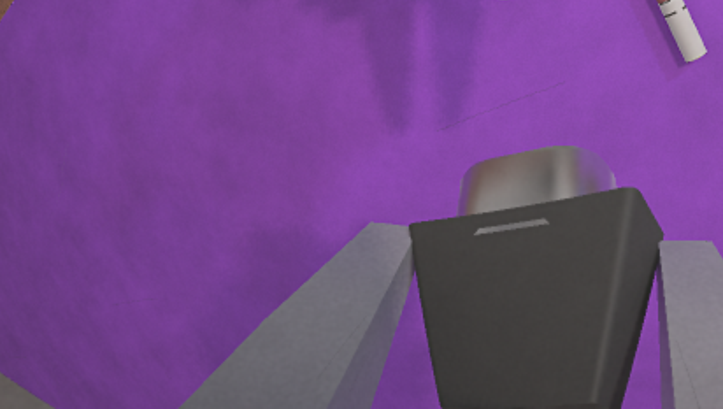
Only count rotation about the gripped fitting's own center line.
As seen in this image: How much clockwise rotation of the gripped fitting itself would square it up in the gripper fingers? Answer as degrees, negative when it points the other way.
19
